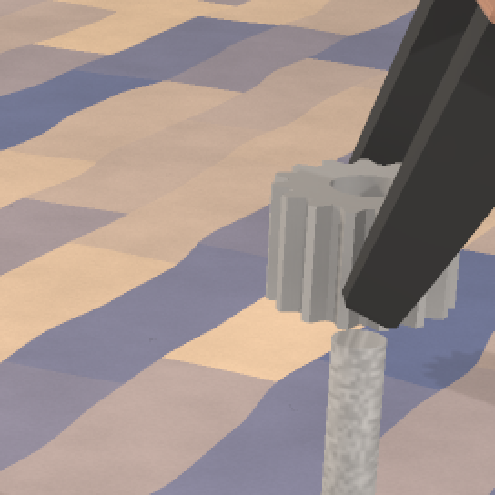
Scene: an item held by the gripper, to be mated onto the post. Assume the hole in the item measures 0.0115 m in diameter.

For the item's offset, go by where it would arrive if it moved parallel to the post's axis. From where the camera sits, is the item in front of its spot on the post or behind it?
in front

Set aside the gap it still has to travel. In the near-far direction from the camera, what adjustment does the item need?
Move it farther from the camera.
